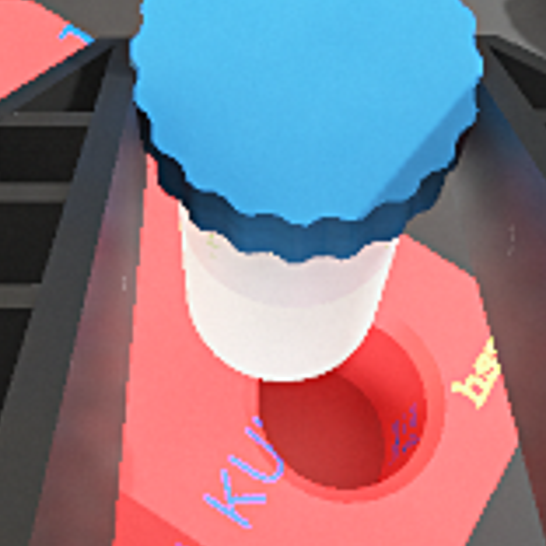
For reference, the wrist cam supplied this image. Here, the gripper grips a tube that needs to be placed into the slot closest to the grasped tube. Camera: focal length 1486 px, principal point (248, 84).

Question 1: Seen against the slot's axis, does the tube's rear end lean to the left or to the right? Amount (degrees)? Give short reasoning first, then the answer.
Leading end at (281, 288)
50 mm back along its center line: (300, 117)
If it were straight, that would be at (372, 111)
The difference has a component of 71.2 px to the left
At about 11.57 px/mm, that's 71.2 / 11.57 = 6.2 mm
Its rear end leans asin(6.2 / 50) = 7° that way, so its leading end points to the right
Answer: 7 deg left
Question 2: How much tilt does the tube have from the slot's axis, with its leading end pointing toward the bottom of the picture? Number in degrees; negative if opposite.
-1
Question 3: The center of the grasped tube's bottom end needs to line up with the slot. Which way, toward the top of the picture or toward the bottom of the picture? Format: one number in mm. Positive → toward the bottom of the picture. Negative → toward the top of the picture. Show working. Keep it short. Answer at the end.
Leading end at (281, 288), slot at (345, 397)
Gap along the axis ≈ 23.4 mm
Pushed straight in, it lands at (254, 343)
Its miss has a component of 51.0 px toward the top of the picture
Scale that way ≈ 7.63 px/mm
Offset = 51.0 / 7.63 = 6.7 mm
Answer: 6.7
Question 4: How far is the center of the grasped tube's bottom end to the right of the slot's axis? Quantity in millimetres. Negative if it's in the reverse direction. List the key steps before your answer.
Leading end at (281, 288), slot at (345, 397)
Gap along the axis ≈ 23.4 mm
Pushed straight in, it lands at (254, 343)
Its miss has a component of 90.4 px to the left
Scale that way ≈ 7.65 px/mm
Offset = 90.4 / 7.65 = 11.8 mm
Answer: -11.8
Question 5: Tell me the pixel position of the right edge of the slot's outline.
(430, 400)
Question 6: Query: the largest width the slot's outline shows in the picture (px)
178
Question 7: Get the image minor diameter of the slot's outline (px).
166
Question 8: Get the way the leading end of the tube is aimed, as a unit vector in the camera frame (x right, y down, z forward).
[-0.01, 0.42, 0.91]
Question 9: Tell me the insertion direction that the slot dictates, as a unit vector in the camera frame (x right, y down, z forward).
[-0.13, 0.43, 0.89]
